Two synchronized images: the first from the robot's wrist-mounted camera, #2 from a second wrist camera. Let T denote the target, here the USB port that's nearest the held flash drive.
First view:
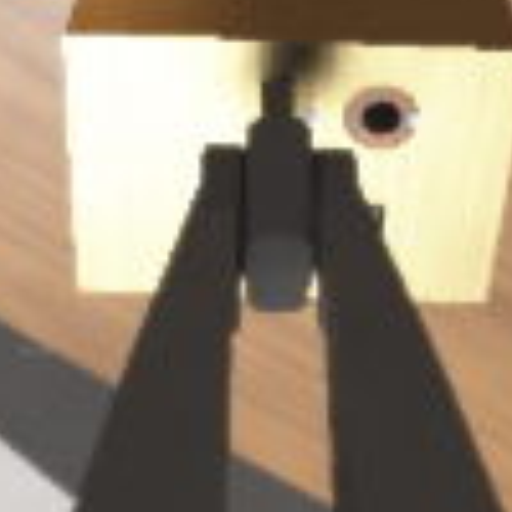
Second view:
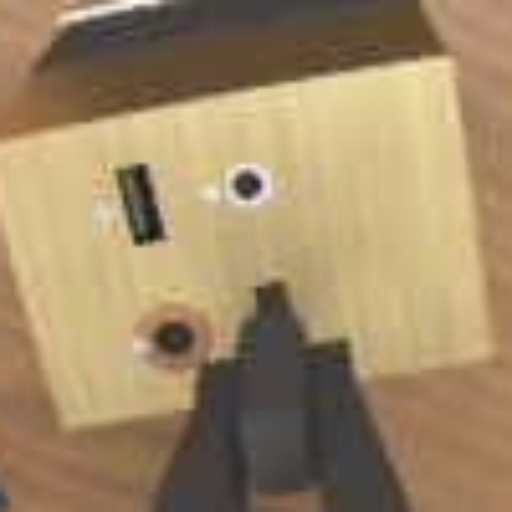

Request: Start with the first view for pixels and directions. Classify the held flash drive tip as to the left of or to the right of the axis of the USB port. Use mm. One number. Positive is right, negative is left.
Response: 0.0
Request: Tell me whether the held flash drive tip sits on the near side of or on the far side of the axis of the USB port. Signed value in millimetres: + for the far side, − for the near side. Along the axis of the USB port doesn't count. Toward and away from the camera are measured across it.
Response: -0.2
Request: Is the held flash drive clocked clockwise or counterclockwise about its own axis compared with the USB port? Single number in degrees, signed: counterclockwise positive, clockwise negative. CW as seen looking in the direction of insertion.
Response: 0.0
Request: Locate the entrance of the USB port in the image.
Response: [276, 114]
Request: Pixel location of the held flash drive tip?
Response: [276, 113]
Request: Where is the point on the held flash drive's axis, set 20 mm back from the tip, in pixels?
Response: [277, 188]
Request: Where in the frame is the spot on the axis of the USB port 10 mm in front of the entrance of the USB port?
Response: [277, 150]
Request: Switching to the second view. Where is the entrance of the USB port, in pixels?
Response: [276, 320]
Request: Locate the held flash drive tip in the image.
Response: [276, 321]
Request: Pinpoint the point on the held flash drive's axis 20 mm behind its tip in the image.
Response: [277, 383]
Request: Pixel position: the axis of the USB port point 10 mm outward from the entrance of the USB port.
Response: [276, 349]
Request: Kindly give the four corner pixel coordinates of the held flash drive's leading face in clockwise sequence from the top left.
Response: [254, 289], [283, 284], [298, 353], [269, 358]
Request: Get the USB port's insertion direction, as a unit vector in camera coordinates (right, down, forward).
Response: [0.02, -0.48, 0.88]
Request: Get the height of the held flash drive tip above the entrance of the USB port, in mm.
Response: 0.2
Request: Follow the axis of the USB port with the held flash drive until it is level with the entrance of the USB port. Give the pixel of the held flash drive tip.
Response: [276, 321]
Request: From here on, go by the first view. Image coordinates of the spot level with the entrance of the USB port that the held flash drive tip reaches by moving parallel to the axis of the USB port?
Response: [276, 113]
